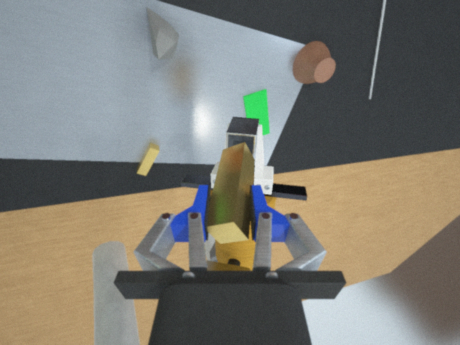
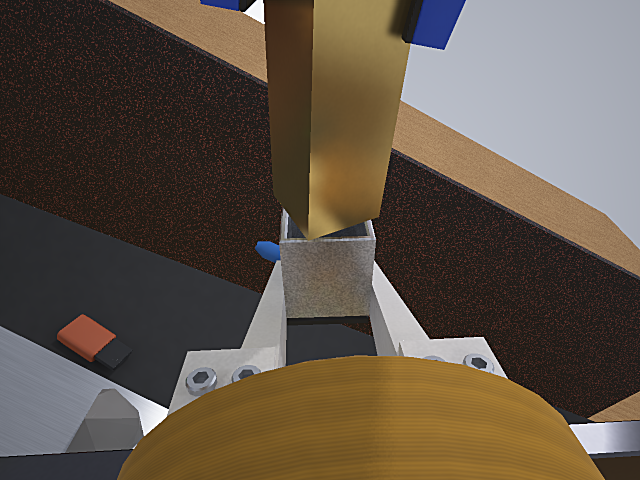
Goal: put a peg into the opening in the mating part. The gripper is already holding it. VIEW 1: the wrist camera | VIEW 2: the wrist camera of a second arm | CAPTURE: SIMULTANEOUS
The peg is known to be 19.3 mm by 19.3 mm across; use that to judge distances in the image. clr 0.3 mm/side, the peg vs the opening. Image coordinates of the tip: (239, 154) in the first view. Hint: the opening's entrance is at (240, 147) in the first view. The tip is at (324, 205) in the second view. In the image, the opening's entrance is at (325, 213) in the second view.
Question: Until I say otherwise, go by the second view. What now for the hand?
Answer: Swing the peg's rear end 3° left and 6° away from the camera, pivoting on its tip. Turn it 27° clockwise, as seen from its rear end. Shift the peg 4 mm away from the camera. Then slide it straight in.

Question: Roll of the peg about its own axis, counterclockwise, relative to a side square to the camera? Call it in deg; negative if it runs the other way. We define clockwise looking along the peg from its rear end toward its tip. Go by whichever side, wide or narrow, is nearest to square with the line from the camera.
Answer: +31

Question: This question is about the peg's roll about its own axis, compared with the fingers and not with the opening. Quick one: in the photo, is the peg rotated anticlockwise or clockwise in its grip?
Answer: It's rotated anticlockwise in its grip.

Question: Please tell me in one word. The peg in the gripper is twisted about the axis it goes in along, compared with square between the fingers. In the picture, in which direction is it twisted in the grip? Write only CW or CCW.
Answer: CCW
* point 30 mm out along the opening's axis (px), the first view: (234, 169)
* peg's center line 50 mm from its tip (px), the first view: (230, 205)
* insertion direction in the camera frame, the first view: [0.18, -0.61, 0.77]
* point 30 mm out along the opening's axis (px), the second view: (324, 98)
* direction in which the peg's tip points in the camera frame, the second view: [-0.04, 0.73, 0.68]
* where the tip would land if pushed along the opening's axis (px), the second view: (324, 222)
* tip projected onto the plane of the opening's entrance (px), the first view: (240, 151)

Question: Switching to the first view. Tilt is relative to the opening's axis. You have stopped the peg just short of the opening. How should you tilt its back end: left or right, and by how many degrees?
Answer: Left, 4°

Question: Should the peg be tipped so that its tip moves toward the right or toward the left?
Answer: Its tip should move toward the right.
